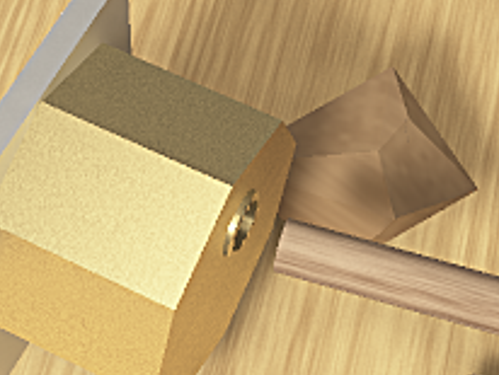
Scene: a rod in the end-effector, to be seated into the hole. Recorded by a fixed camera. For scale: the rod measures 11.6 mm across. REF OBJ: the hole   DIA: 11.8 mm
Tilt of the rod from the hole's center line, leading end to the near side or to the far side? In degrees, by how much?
4° to the near side
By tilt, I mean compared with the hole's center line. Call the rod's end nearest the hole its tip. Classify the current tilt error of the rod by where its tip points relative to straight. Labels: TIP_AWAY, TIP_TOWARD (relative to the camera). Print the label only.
TIP_TOWARD
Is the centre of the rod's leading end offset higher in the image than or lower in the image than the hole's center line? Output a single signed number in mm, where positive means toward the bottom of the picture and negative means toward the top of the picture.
0.6
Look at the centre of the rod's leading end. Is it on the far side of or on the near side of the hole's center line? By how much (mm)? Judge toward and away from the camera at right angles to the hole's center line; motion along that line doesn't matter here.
Can't tell exactly from this view: somewhere between 8.0 mm to the near side and 4.0 mm to the far side. I'd look again from closer, or from another side.
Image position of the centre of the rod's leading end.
(281, 244)
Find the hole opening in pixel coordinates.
(245, 225)
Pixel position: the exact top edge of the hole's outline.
(257, 199)
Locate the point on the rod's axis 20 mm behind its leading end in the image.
(374, 270)
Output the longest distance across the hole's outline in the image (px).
57
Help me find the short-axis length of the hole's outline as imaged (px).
10
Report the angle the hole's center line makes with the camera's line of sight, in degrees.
79
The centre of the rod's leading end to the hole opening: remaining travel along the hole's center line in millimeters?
8.3 mm
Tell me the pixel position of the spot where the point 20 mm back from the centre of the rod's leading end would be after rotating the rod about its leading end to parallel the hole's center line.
(369, 284)
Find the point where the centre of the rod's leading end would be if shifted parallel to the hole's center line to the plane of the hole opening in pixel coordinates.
(245, 228)
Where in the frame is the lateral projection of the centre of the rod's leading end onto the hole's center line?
(281, 241)
